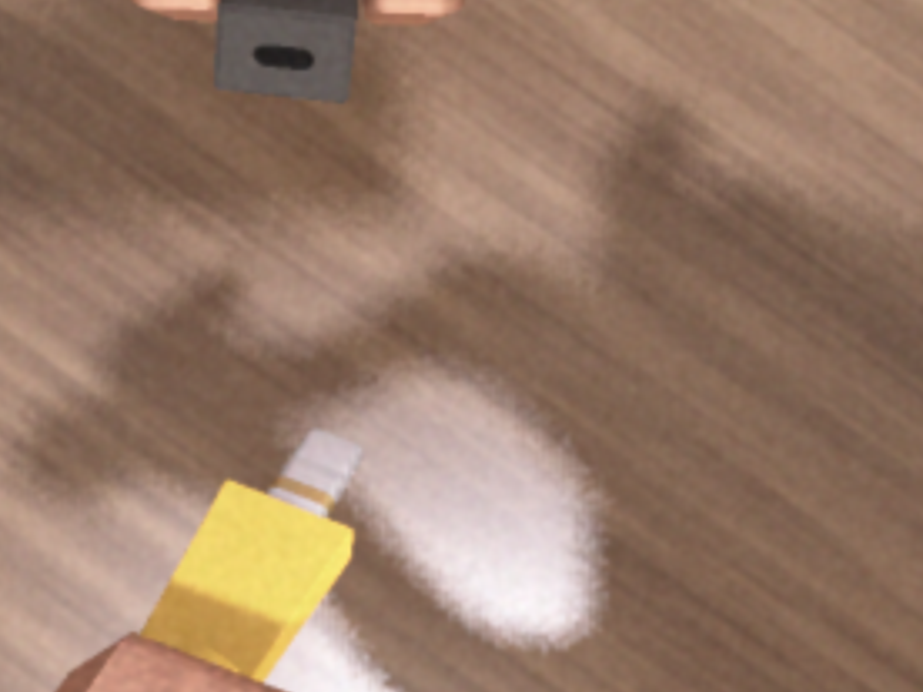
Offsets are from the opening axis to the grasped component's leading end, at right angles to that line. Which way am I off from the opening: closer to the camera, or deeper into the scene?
Deeper into the scene.
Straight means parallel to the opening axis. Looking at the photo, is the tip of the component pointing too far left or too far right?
It's pointing too far right.
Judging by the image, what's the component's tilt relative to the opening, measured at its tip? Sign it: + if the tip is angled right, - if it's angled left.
21.3°
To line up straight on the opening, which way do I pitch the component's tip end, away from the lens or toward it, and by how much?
Away from the lens, 3.8°
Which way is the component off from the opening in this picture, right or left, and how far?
Right, 5.3 mm
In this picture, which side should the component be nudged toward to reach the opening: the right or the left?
It should be nudged toward the left.
